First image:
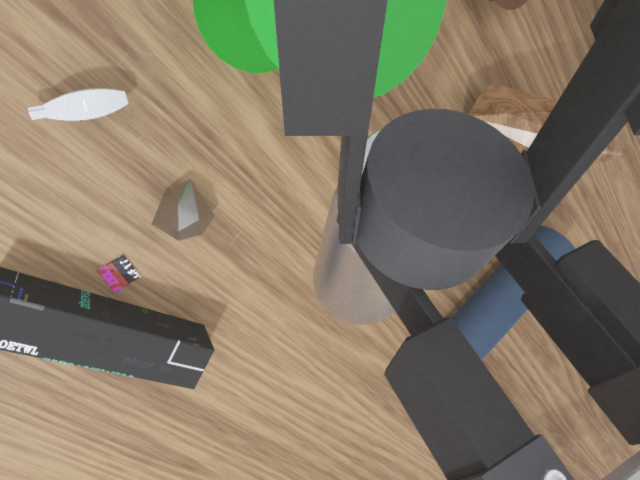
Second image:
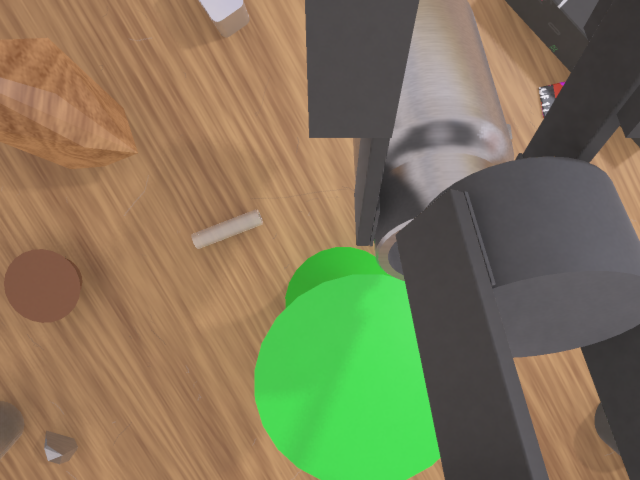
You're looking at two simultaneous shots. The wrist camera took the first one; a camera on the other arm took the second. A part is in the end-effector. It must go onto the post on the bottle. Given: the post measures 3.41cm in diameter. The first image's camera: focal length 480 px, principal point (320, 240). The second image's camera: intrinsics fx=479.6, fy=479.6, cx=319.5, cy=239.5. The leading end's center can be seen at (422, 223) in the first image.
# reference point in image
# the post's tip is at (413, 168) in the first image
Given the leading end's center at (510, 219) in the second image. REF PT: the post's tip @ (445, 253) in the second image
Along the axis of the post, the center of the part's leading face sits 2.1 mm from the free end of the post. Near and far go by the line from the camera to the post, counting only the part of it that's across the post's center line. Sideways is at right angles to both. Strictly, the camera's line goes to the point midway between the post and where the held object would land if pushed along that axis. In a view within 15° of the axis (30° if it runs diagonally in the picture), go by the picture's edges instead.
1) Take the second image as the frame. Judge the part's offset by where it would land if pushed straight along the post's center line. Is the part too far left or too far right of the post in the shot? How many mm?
Right, 15.0 mm

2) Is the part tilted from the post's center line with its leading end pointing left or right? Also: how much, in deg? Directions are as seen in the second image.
Left, 1°

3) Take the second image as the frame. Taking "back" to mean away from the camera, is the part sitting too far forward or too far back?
too far forward

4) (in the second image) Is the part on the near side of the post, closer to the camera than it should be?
Yes
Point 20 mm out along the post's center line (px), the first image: (436, 122)
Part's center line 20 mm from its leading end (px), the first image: (446, 181)
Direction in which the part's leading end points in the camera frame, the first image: [-0.10, 0.45, 0.89]
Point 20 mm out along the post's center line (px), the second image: (458, 331)
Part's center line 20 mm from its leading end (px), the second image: (536, 306)
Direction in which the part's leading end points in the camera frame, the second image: [-0.02, -0.84, 0.54]
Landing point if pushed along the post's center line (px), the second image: (508, 211)
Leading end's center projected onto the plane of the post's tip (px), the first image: (419, 226)
